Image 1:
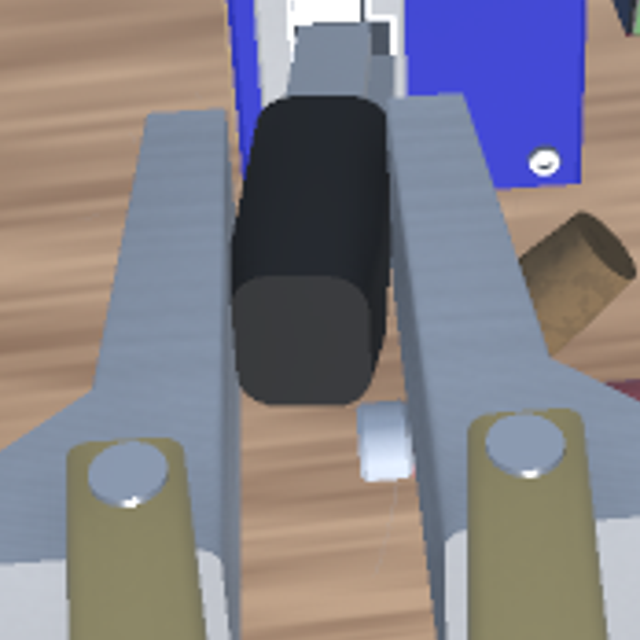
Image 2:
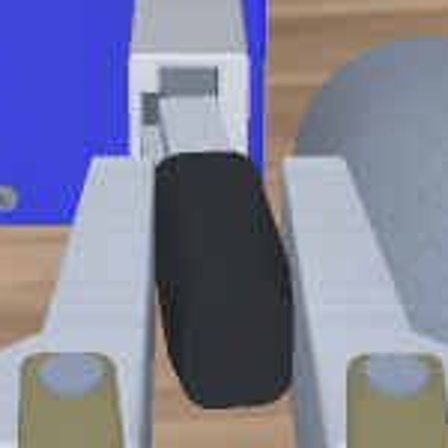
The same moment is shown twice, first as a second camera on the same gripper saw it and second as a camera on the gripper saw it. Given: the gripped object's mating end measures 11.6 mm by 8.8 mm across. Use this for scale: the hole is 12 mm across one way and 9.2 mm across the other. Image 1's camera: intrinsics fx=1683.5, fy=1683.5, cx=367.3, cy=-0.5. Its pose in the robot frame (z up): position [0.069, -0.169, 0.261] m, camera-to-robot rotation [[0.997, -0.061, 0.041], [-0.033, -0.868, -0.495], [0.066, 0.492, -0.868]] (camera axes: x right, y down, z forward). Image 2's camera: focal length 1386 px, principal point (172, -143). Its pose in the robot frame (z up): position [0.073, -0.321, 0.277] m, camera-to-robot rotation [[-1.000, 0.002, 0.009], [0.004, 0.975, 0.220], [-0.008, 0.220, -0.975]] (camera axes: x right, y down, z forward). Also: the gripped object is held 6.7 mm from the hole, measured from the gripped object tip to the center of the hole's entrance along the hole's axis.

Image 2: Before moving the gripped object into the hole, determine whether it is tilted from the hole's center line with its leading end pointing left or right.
left
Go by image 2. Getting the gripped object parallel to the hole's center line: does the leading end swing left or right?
right
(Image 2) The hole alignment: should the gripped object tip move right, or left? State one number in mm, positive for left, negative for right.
0
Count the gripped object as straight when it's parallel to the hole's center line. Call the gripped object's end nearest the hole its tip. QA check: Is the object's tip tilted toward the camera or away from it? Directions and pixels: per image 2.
The tip is tilted 3° toward the camera.
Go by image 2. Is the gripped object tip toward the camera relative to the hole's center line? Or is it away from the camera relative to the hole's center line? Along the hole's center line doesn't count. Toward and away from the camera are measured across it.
away
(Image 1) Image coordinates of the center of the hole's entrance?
(331, 46)
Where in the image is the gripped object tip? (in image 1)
(337, 76)
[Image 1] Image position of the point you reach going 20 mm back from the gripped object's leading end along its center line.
(321, 194)
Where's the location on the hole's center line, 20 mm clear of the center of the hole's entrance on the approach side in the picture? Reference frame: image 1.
(342, 165)
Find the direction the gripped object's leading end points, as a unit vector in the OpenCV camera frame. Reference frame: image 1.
[0.05, -0.45, 0.89]
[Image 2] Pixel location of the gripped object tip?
(186, 141)
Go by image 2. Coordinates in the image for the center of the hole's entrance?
(188, 113)
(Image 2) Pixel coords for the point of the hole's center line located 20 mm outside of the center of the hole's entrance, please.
(189, 188)
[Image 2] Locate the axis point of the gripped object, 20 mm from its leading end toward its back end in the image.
(209, 233)
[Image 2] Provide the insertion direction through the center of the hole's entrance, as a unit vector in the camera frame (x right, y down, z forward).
[0.01, -0.22, 0.98]
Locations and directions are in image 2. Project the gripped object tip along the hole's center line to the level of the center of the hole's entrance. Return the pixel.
(186, 118)
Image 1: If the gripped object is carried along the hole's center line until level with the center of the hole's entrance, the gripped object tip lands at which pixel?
(333, 40)
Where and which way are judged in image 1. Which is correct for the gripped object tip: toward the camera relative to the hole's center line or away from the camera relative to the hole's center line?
toward
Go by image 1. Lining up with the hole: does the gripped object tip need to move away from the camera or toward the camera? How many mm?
1 mm away
